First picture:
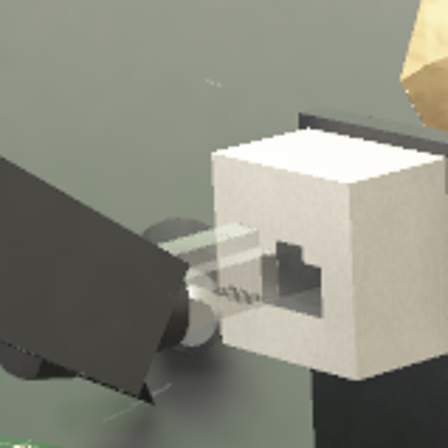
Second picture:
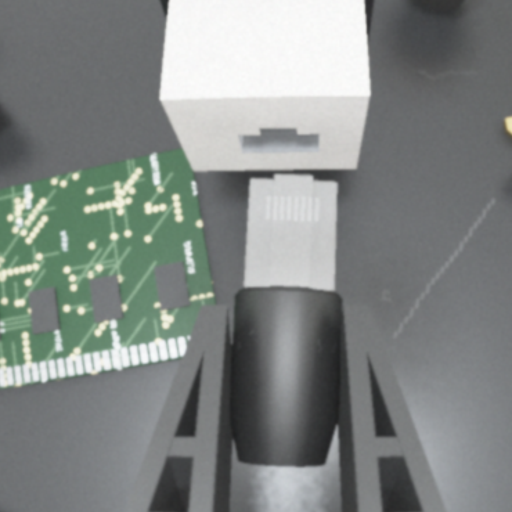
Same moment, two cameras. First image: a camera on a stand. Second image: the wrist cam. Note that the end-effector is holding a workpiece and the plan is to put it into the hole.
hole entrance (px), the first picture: (291, 285)
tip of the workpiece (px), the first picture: (250, 266)
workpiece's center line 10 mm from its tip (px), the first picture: (189, 285)
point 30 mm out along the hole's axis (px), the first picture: (113, 335)
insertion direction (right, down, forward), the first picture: [0.75, -0.27, 0.60]
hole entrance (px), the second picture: (279, 143)
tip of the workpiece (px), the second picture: (293, 186)
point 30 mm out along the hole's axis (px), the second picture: (279, 344)
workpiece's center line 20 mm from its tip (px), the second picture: (287, 330)
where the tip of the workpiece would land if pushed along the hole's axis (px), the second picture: (293, 130)
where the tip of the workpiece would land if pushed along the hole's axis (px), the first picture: (300, 253)

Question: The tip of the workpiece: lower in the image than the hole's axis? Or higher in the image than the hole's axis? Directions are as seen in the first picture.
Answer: higher

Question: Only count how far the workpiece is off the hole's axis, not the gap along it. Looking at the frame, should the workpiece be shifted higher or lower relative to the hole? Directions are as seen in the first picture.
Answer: Lower

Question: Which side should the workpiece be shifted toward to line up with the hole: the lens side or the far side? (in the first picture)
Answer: the far side

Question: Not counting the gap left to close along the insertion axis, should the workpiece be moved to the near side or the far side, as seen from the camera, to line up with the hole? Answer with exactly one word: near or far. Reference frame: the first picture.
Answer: far
